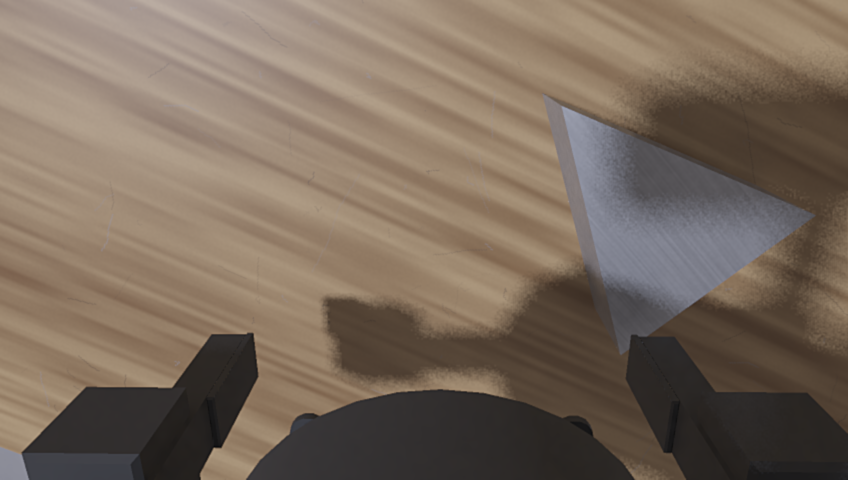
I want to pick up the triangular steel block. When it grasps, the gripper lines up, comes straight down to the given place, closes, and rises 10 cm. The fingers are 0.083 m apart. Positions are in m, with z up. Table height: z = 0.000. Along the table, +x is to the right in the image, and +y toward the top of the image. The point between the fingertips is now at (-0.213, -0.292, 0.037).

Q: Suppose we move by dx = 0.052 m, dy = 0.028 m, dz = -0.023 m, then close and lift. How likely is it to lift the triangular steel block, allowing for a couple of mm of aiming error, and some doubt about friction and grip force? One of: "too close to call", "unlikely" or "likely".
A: likely

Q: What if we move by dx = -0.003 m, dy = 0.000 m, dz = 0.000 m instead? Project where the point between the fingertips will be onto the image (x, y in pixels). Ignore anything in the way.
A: (426, 355)

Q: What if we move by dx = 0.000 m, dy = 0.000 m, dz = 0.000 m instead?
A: (440, 355)
